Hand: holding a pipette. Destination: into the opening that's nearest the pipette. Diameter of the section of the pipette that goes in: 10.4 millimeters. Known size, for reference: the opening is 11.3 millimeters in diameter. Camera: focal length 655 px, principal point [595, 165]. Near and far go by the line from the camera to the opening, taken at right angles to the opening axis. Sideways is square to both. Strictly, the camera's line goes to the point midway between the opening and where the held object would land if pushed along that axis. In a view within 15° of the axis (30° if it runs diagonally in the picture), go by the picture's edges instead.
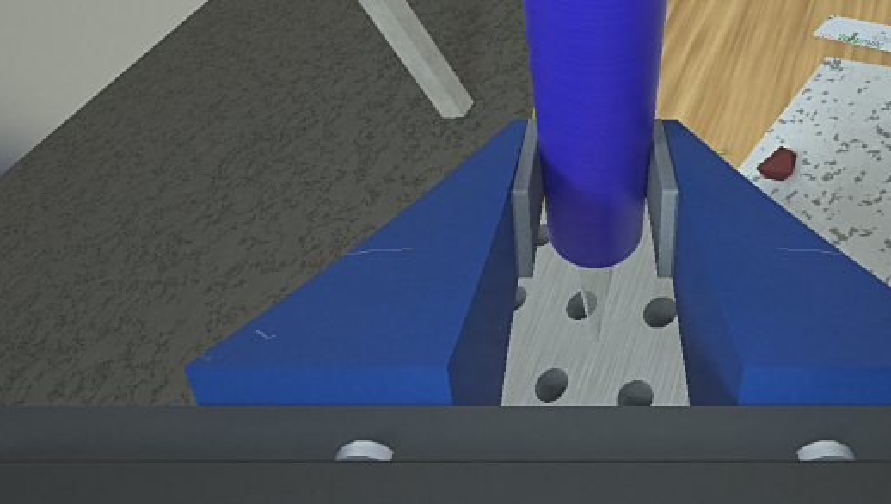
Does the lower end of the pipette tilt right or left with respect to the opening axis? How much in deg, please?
Left, 14°

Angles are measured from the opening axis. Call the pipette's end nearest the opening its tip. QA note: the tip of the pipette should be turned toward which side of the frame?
Right
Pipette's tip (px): [595, 338]
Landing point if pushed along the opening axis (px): [635, 392]
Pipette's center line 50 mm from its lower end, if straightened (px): [506, 217]
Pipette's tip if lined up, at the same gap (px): [594, 344]

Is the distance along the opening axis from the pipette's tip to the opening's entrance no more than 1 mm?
No
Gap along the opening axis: 30.7 mm
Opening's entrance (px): [634, 398]
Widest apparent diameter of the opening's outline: 40 px
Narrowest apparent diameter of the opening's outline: 34 px

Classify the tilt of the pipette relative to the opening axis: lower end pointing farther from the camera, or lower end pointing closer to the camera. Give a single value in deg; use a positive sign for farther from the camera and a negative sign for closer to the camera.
20
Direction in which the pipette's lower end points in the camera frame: [0.00, 0.61, 0.79]
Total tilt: 24°
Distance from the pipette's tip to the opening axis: 1.7 mm
